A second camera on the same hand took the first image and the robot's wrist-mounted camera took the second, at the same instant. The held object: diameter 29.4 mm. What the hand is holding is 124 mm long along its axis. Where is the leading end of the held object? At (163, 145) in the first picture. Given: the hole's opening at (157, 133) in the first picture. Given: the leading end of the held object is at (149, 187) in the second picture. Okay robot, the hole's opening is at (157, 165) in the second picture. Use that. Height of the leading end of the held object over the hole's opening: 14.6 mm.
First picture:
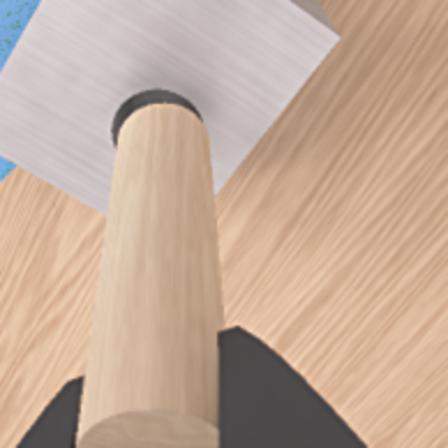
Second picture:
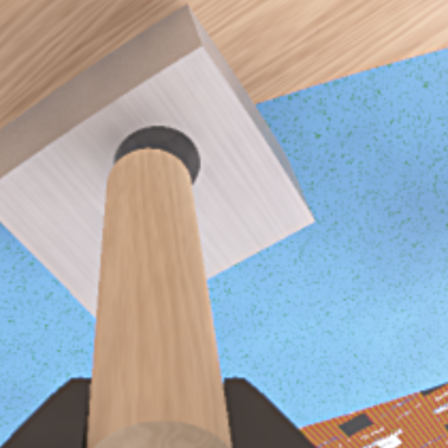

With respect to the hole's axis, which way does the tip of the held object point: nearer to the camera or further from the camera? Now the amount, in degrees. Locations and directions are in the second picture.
4.1° further

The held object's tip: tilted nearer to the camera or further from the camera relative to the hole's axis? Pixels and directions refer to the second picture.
Further
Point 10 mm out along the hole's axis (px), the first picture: (155, 145)
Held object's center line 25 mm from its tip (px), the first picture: (162, 184)
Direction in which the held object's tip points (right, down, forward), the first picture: [0.02, -0.63, 0.78]
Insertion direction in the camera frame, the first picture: [0.07, -0.58, 0.81]
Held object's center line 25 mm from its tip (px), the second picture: (150, 222)
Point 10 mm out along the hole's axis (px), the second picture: (158, 178)
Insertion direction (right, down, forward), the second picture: [-0.05, -0.66, 0.75]
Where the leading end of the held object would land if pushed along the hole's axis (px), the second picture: (147, 167)
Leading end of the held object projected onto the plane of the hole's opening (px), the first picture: (166, 127)
